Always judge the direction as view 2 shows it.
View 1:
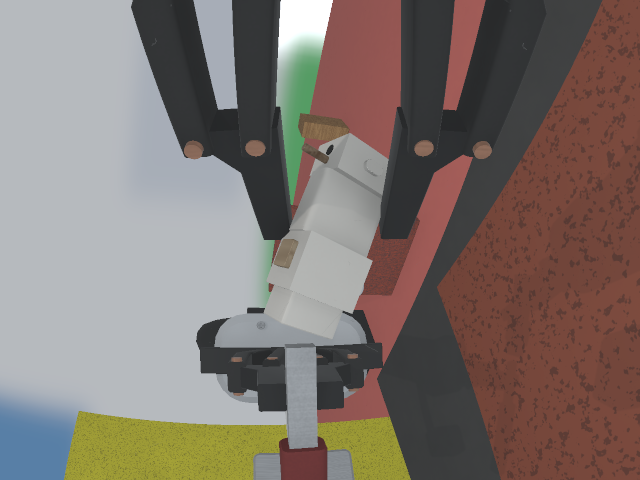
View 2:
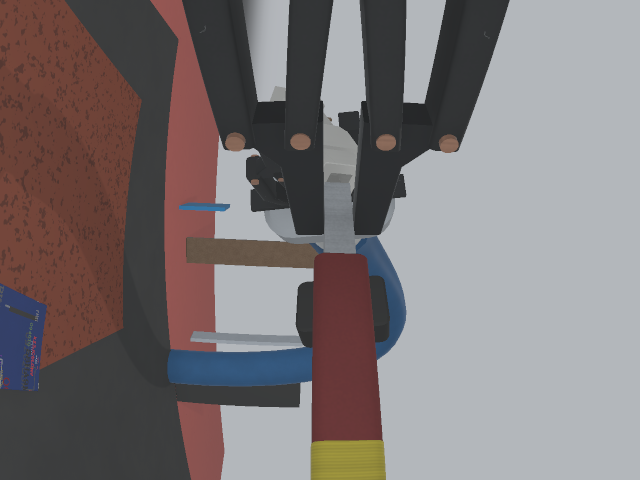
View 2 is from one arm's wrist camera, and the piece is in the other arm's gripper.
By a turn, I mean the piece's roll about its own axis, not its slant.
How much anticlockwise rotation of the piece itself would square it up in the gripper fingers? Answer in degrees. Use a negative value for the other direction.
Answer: 31.7
